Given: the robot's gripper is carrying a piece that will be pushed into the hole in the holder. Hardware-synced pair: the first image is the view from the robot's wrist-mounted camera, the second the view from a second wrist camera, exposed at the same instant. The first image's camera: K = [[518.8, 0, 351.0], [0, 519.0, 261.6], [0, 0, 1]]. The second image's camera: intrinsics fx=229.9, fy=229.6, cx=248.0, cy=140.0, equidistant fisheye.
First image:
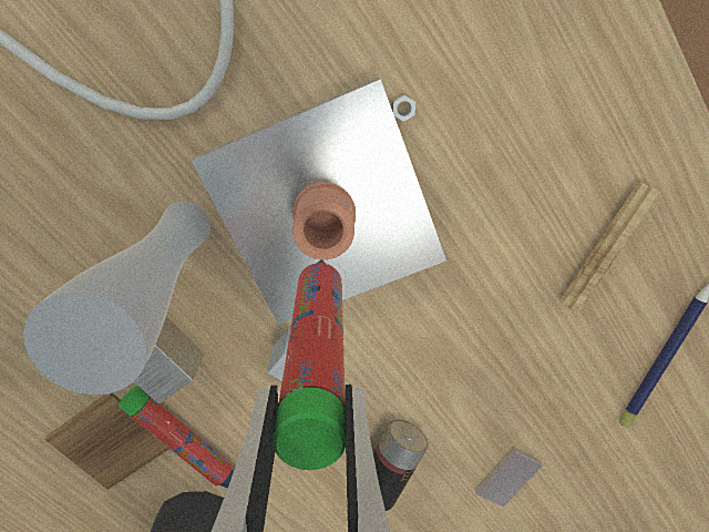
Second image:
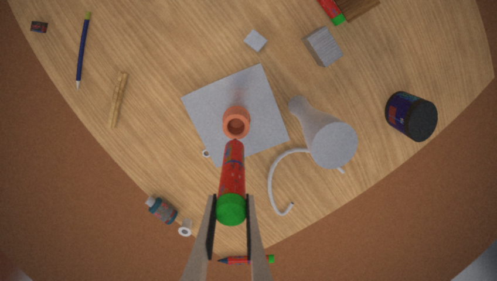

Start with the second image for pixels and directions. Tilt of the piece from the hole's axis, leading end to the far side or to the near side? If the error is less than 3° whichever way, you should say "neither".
neither
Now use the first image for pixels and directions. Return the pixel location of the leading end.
(321, 261)
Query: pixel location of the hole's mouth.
(323, 231)
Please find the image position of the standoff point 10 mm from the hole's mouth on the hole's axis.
(323, 237)
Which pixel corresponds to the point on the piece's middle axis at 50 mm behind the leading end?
(318, 312)
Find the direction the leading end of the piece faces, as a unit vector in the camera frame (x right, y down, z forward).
[-0.03, -0.39, 0.92]
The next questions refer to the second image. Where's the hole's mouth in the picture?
(235, 127)
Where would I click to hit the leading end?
(235, 139)
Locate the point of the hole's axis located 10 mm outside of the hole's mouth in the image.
(235, 129)
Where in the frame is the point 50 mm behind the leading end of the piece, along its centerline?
(233, 161)
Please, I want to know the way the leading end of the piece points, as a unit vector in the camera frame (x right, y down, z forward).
[-0.03, -0.39, 0.92]
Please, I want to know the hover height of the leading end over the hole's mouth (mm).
40 mm
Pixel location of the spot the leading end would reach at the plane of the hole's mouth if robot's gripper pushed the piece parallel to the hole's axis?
(236, 126)
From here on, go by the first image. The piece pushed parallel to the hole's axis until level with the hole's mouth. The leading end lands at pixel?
(323, 232)
